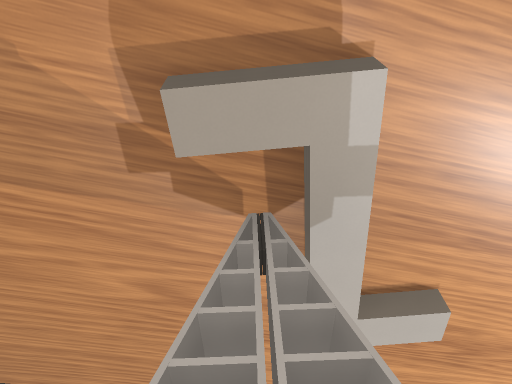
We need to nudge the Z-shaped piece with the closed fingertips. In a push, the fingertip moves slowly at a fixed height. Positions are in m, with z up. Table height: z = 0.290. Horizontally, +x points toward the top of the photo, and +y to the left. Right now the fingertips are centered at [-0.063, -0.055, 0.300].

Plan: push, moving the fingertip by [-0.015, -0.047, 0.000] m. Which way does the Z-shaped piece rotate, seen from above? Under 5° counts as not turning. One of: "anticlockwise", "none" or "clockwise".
none

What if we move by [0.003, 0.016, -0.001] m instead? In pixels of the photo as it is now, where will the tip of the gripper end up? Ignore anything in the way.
[220, 218]

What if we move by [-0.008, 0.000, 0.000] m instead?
[259, 241]
